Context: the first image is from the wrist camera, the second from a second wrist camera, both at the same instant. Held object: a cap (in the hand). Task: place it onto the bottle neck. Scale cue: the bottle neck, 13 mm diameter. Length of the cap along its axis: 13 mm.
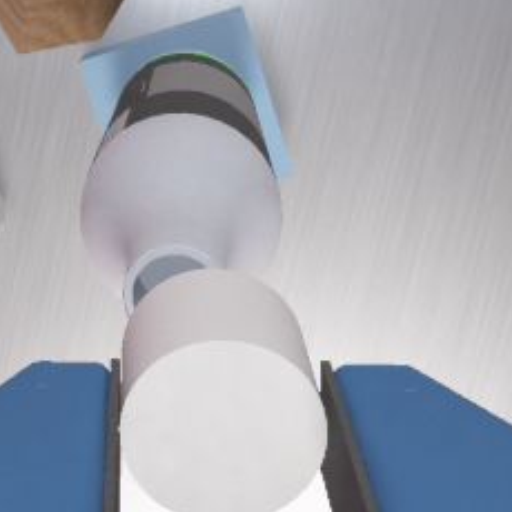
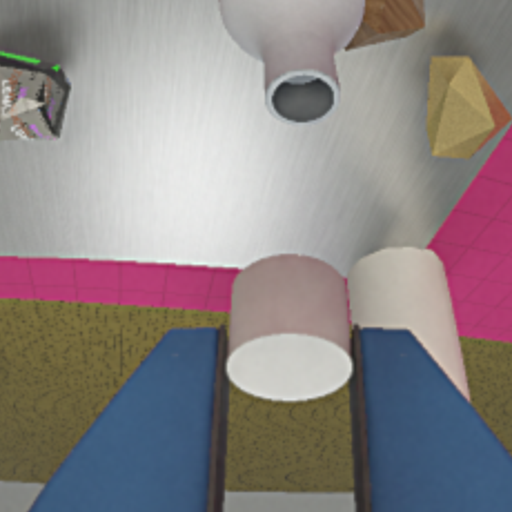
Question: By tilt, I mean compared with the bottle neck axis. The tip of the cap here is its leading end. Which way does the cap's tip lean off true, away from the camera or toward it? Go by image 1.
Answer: Toward
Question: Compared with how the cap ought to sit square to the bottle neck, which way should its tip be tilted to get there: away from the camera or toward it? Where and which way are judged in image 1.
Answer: Away from the camera
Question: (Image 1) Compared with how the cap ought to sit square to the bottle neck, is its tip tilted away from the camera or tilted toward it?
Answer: Toward it
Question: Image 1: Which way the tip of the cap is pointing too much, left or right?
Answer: It points too much to the left.
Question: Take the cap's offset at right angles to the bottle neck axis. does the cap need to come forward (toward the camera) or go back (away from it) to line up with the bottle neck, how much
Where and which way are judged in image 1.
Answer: back, 7 mm
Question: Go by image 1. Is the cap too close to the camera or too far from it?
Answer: Too close
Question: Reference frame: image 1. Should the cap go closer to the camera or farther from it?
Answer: Farther
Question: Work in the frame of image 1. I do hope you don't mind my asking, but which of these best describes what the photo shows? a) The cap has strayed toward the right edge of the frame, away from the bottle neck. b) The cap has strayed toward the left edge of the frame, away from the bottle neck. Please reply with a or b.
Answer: a
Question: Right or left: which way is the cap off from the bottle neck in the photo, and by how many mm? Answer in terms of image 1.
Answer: Right, 4 mm
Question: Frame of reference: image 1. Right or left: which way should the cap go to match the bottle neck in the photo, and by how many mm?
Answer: Left, 4 mm
